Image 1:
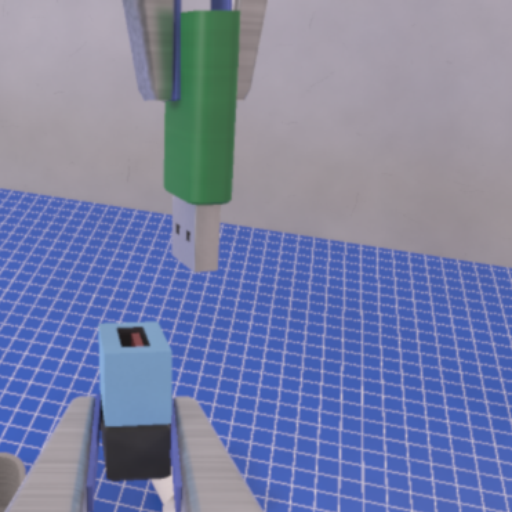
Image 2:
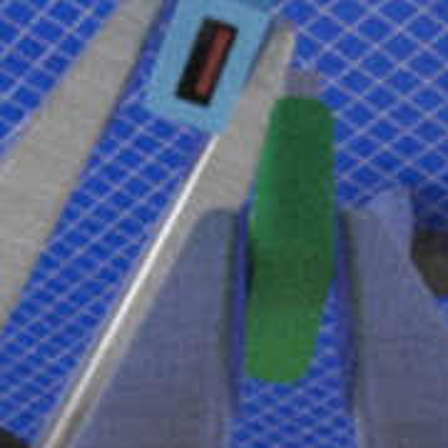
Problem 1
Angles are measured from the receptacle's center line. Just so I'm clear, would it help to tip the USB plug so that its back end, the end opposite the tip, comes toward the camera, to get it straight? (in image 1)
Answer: No
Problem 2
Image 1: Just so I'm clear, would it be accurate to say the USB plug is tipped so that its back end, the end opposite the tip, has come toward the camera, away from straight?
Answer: Yes
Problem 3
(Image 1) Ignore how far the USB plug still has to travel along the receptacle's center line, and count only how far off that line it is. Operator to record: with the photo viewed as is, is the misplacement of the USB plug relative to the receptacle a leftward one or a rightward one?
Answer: Rightward
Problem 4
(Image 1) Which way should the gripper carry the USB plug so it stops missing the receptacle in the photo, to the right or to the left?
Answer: It should carry it to the left.
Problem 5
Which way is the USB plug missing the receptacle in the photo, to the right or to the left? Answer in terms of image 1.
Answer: It's missing it to the right.
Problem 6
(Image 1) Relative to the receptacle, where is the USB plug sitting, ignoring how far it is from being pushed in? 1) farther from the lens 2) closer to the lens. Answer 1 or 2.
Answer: 1
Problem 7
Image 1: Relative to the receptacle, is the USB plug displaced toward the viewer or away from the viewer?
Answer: Away from the viewer
